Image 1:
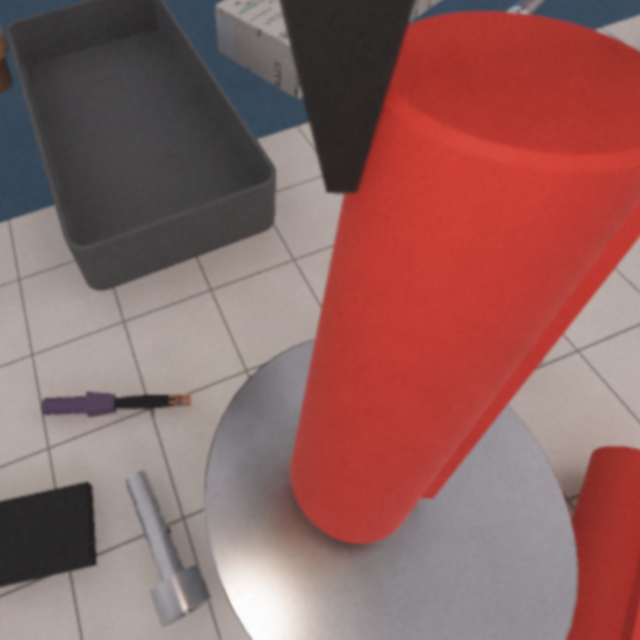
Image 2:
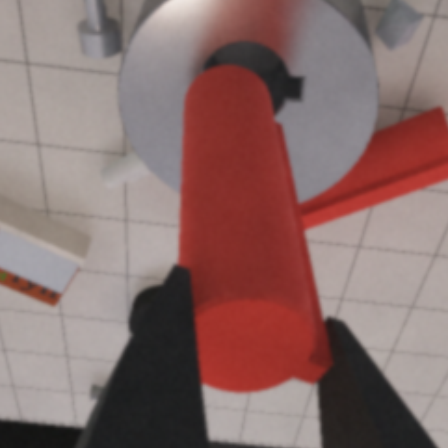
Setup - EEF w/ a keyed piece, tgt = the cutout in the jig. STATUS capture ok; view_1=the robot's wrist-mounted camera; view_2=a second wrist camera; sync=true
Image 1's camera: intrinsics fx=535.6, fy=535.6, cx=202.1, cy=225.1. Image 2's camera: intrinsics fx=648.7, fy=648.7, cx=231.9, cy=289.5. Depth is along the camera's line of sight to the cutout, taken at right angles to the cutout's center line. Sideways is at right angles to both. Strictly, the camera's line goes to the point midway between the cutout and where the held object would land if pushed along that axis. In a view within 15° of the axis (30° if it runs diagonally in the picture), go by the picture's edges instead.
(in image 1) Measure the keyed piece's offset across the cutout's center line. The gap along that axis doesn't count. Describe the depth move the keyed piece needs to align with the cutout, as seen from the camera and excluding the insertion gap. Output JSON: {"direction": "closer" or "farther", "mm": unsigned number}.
{"direction": "farther", "mm": 8.0}
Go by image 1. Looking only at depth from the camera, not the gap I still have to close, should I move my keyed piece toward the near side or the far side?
Toward the far side.
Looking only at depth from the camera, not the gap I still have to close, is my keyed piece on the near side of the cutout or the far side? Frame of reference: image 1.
It's on the near side.
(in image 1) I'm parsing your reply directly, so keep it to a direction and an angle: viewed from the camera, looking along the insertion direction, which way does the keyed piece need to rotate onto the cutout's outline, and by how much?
counterclockwise 27°
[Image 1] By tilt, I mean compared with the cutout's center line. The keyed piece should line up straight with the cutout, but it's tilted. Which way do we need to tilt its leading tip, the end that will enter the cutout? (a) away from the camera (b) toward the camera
a
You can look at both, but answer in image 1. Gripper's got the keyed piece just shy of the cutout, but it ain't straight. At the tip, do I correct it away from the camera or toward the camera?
Away
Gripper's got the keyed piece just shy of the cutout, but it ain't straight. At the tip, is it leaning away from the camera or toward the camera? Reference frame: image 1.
Toward
